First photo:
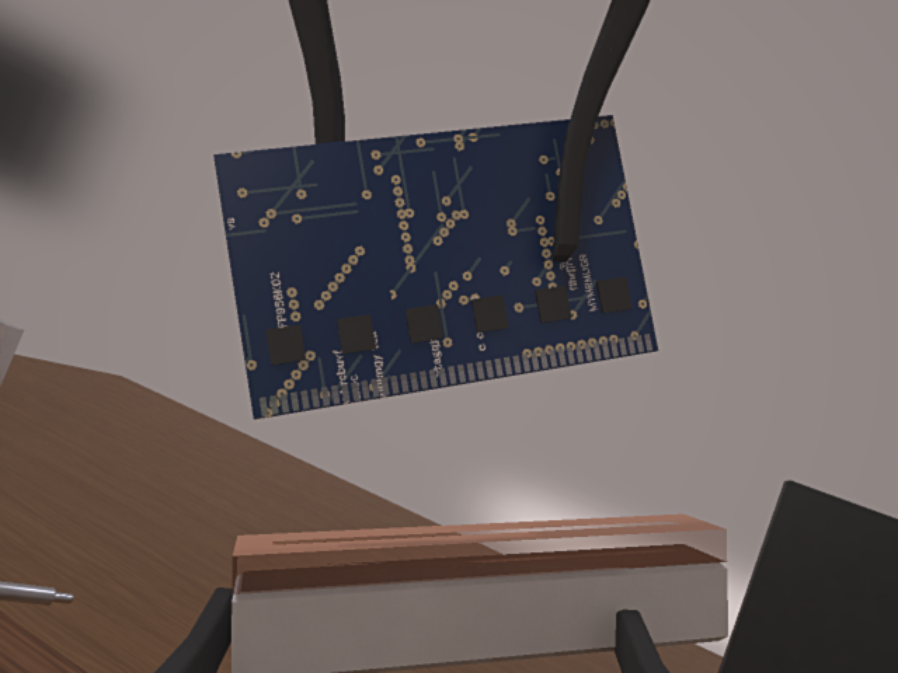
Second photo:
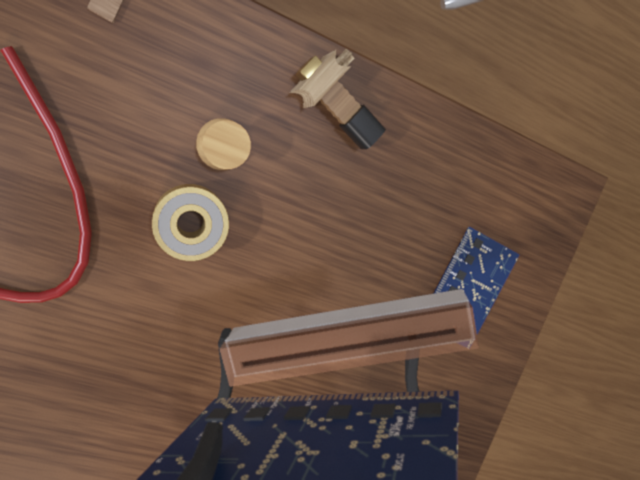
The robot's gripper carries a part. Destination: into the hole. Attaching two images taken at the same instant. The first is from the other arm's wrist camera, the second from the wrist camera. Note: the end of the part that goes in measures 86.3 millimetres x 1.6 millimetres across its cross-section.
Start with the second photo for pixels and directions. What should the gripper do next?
Tilt the part's rear end 10° right, pivoting on its leading end. Roll it 2° counterclockwise, as seen from its rear end. Move the part 3.9 mm right and 4.2 mm toward the camera. Then push it straight in.
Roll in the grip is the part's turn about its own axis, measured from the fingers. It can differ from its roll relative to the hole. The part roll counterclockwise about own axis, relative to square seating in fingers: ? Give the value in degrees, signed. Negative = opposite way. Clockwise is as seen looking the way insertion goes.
14
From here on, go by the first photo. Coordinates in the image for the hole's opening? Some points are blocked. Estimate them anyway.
x=486, y=532
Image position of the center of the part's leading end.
x=466, y=383
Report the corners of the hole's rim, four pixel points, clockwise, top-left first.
x=283, y=541, x=664, y=522, x=669, y=523, x=283, y=543
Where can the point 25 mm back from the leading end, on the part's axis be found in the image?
x=446, y=265
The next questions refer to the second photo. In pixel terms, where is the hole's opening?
x=345, y=348
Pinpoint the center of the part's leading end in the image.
x=328, y=396
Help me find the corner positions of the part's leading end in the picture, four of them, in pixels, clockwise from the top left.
x=220, y=398, x=451, y=390, x=452, y=394, x=221, y=402
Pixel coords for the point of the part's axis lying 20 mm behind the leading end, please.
x=312, y=426
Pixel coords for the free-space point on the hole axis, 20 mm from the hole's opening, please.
x=343, y=371
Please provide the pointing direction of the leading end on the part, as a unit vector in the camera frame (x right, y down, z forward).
[0.27, -0.18, 0.95]
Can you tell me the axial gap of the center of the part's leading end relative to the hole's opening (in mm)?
31.2 mm
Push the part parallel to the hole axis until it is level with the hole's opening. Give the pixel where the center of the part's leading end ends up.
x=334, y=356
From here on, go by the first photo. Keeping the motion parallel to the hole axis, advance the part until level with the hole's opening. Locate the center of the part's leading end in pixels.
x=467, y=536
